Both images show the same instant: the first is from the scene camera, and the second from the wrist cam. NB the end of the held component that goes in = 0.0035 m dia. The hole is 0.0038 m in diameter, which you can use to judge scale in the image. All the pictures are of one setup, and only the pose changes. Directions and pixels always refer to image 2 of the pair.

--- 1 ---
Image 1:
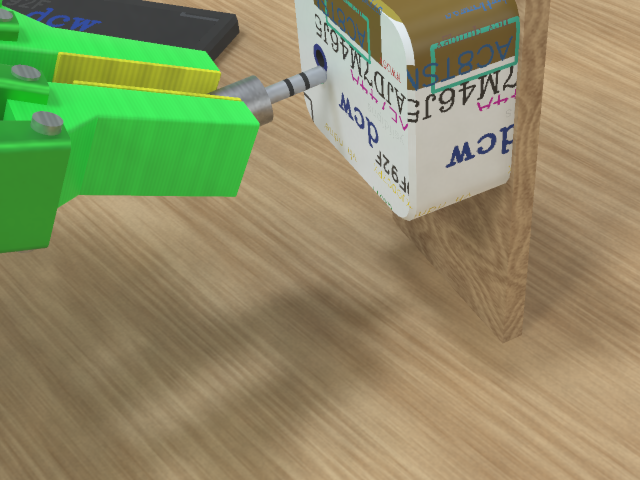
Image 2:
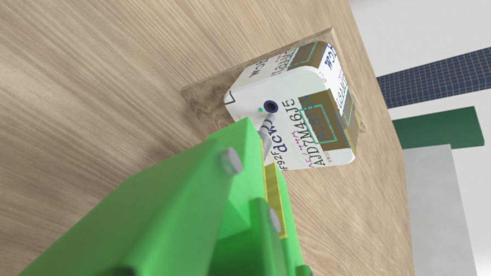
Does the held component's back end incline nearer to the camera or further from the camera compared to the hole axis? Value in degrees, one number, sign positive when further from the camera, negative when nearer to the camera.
4
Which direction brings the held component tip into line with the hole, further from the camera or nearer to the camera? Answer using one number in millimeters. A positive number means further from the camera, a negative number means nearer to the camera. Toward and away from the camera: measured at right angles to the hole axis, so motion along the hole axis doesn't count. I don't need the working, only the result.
-3.2
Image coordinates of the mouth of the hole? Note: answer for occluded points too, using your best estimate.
(270, 106)
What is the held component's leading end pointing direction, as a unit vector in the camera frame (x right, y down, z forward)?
[0.37, -0.69, 0.62]
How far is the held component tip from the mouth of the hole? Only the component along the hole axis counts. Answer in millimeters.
1.0 mm

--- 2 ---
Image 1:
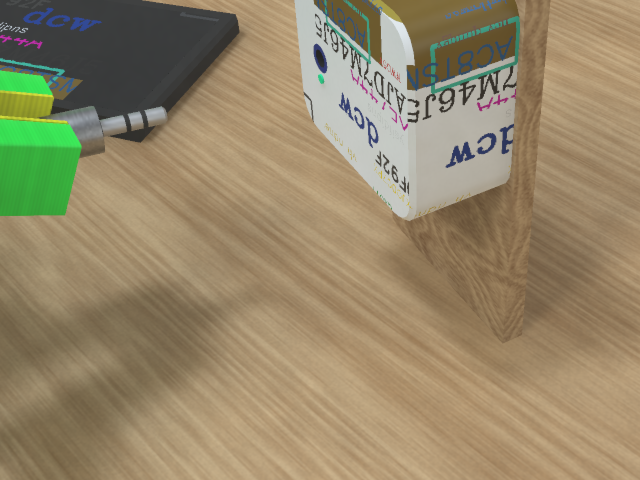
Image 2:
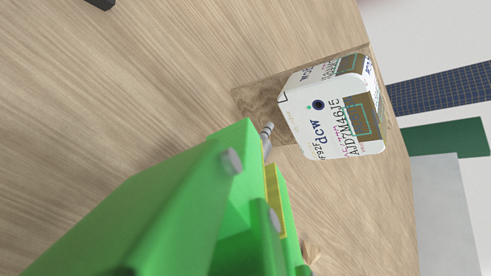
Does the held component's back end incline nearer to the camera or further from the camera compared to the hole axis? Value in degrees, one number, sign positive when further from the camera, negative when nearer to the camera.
-6
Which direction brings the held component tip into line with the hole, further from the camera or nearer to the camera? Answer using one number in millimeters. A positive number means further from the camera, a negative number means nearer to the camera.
2.6
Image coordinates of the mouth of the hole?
(318, 105)
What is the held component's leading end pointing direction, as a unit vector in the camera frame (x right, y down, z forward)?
[0.35, -0.57, 0.75]
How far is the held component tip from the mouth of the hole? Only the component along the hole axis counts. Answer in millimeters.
30.1 mm

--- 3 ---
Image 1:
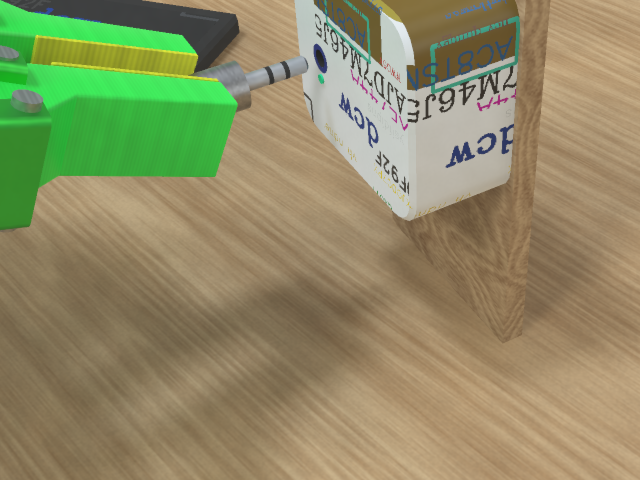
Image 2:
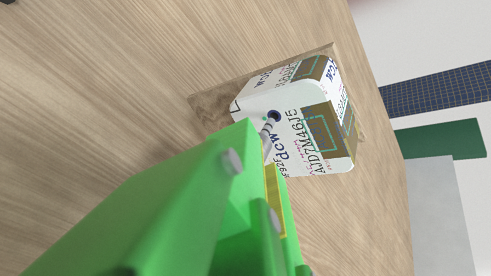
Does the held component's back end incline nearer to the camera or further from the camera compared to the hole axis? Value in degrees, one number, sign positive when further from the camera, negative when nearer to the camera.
0
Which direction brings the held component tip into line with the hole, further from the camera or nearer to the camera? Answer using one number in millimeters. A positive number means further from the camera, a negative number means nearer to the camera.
0.0
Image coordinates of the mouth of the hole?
(274, 116)
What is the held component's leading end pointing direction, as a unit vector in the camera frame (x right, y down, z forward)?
[0.38, -0.63, 0.68]
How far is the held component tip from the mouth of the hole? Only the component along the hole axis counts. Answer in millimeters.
3.3 mm

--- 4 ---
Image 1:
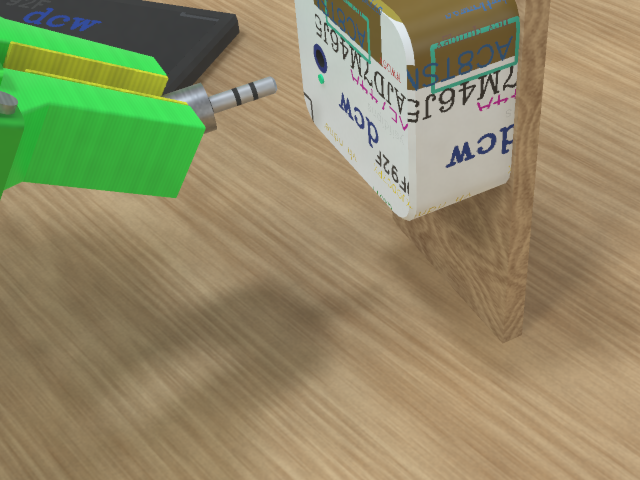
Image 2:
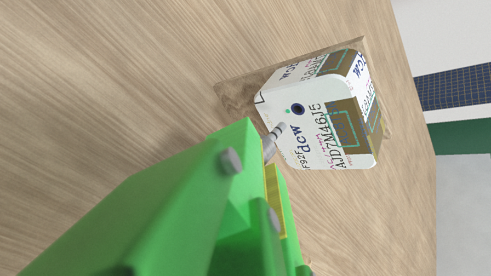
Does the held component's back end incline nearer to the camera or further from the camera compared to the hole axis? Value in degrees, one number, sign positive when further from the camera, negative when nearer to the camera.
-1
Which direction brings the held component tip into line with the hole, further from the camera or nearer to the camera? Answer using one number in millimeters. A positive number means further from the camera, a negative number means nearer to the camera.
-1.8
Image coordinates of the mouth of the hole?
(297, 109)
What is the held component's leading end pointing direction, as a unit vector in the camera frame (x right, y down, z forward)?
[0.56, -0.57, 0.60]
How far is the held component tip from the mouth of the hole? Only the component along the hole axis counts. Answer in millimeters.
10.2 mm

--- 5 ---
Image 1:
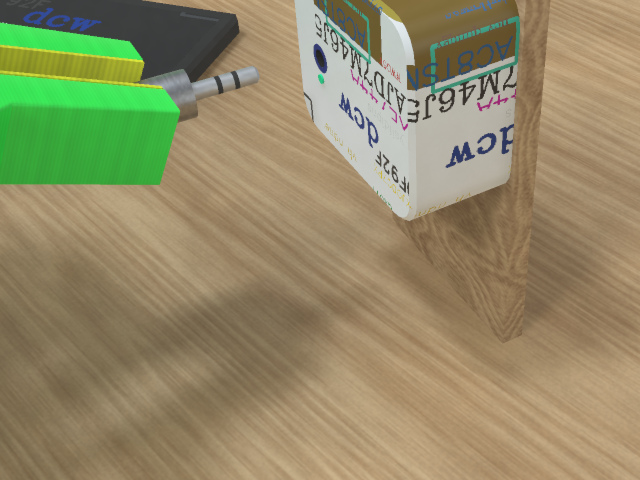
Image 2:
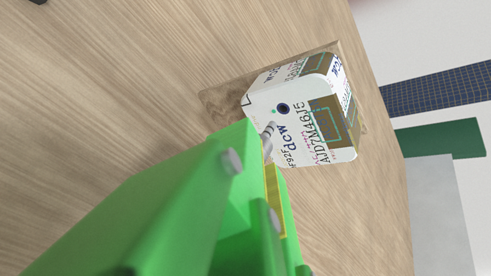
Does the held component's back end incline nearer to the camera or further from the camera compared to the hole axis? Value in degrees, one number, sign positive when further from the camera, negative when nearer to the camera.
-2
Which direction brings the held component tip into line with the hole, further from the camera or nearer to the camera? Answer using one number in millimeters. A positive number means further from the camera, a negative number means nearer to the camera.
1.1
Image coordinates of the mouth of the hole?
(283, 108)
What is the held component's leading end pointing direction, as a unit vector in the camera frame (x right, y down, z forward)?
[0.40, -0.58, 0.71]
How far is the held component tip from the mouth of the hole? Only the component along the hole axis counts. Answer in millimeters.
13.2 mm

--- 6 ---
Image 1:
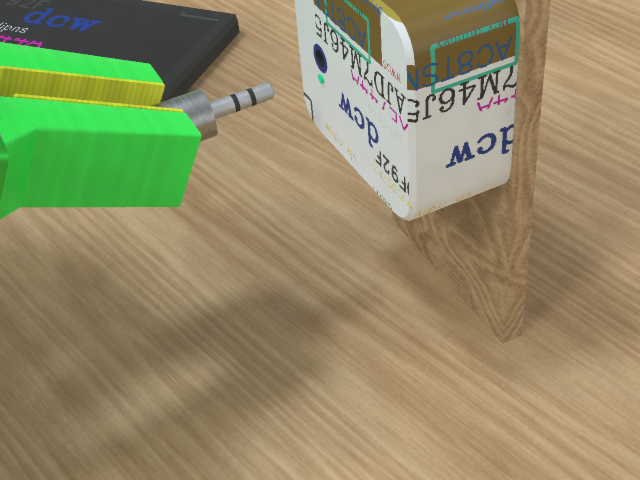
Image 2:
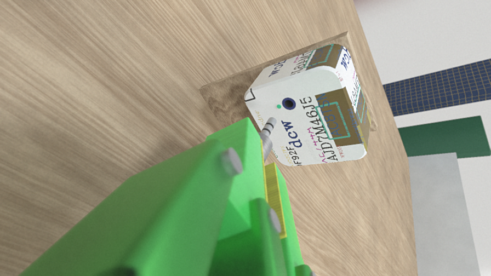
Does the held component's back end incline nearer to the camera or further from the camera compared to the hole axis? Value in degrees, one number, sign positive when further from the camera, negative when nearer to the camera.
1
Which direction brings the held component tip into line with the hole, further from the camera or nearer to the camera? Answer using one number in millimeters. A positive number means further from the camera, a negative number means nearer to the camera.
-2.5
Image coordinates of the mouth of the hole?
(288, 103)
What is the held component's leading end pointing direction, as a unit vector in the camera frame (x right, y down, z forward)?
[0.40, -0.64, 0.66]
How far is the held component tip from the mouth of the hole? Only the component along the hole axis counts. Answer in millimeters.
10.9 mm
